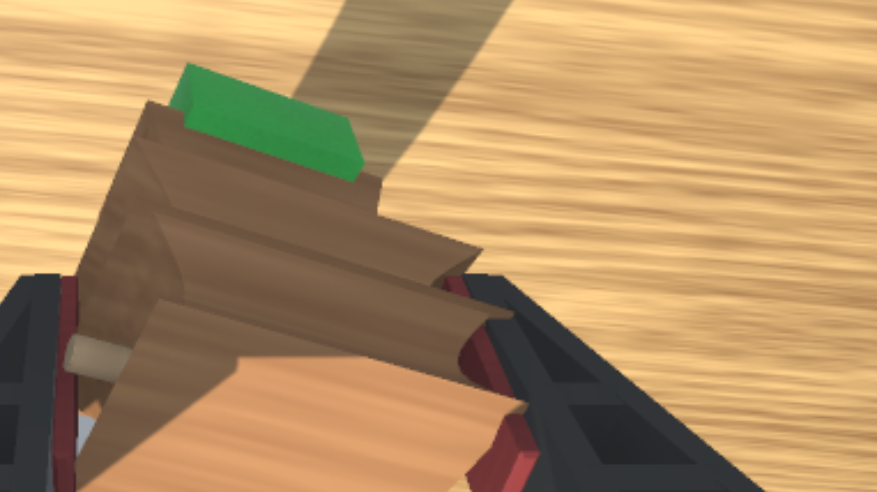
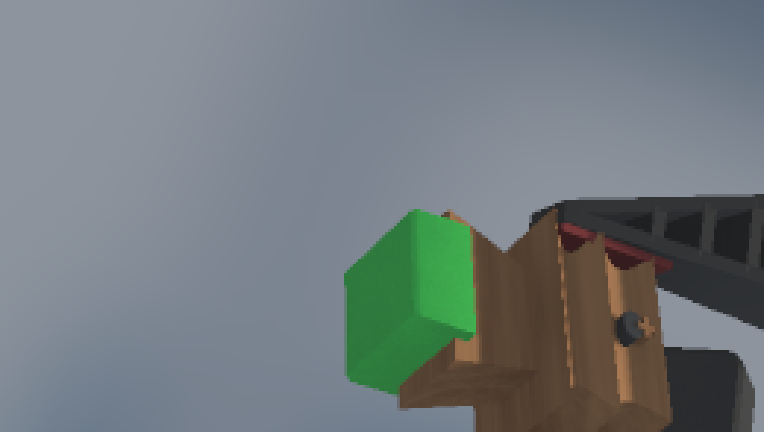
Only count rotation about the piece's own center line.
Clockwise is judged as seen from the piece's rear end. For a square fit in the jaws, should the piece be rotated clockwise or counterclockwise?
counterclockwise
